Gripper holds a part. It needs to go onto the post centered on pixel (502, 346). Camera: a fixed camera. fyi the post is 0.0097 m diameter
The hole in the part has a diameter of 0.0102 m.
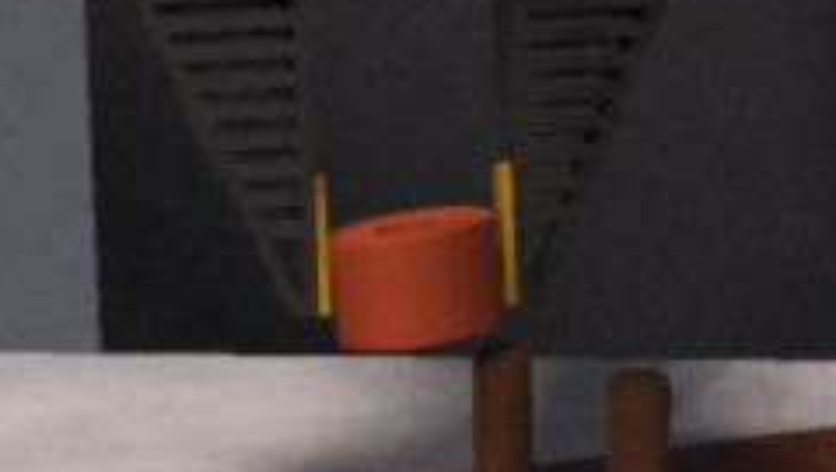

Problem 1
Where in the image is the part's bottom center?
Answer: [422, 329]
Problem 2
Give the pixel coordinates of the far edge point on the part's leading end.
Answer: [423, 312]
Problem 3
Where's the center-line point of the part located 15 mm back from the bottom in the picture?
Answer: [409, 240]
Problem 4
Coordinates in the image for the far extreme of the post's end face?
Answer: [502, 342]
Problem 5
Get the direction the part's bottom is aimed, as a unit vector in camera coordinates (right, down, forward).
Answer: [0.18, 0.94, 0.28]
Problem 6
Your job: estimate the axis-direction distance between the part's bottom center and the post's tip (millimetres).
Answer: 3.5 mm
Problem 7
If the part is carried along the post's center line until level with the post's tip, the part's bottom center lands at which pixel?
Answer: [422, 351]
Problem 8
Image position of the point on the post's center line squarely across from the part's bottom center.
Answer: [502, 325]
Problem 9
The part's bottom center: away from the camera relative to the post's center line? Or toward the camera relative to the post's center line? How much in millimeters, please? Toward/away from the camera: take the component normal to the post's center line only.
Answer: Can't tell exactly from this view: probably between 5.0 mm toward and 8.0 mm away. A closer look or another angle would help.
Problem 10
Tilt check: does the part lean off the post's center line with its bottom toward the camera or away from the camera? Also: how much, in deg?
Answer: away, 1.7 degrees
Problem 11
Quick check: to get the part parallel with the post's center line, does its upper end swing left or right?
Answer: right
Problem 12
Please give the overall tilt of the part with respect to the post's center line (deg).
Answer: 7.6 degrees
